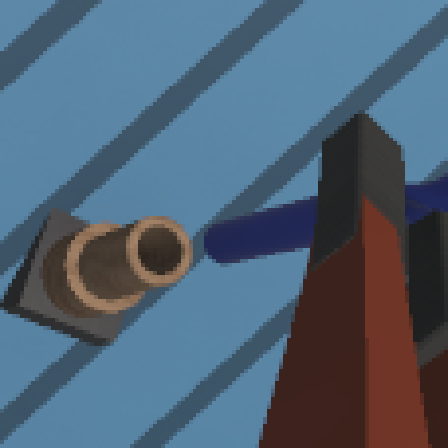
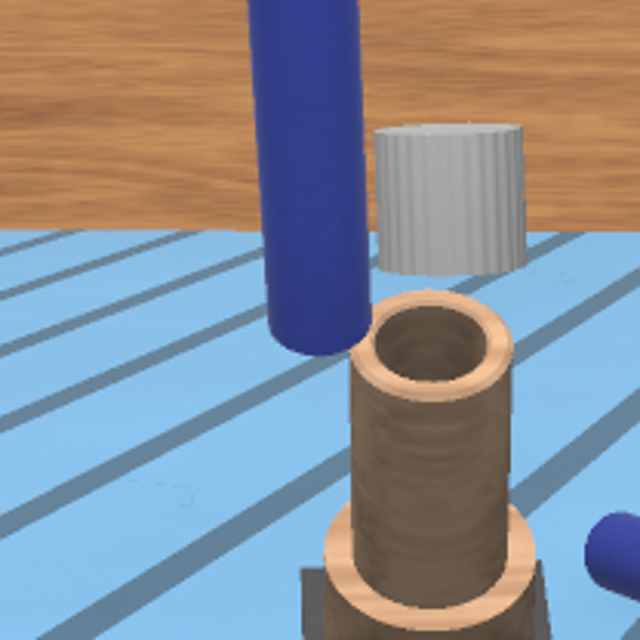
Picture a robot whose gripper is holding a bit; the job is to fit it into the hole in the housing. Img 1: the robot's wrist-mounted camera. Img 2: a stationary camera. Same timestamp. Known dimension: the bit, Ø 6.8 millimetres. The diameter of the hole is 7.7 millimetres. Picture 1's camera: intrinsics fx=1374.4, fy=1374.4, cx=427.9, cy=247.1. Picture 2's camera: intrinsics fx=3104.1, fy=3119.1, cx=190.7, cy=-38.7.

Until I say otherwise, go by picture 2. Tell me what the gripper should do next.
Move the bit 7.3 mm right and 3.8 mm away from the camera. Then slide it straight in.
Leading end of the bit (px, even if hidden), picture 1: (221, 243)
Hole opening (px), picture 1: (160, 249)
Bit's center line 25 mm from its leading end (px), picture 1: (306, 223)
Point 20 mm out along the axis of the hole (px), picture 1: (220, 230)
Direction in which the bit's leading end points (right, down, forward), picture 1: [-0.60, 0.11, 0.79]
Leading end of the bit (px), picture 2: (320, 329)
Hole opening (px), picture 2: (430, 340)
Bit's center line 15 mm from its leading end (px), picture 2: (310, 146)
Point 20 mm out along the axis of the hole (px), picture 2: (432, 104)
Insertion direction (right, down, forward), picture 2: [0.04, 0.82, 0.58]
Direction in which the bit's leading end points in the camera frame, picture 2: [0.06, 0.83, 0.56]
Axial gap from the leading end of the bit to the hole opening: 4.5 mm
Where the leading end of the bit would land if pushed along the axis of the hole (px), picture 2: (321, 379)
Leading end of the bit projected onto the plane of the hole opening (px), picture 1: (208, 247)
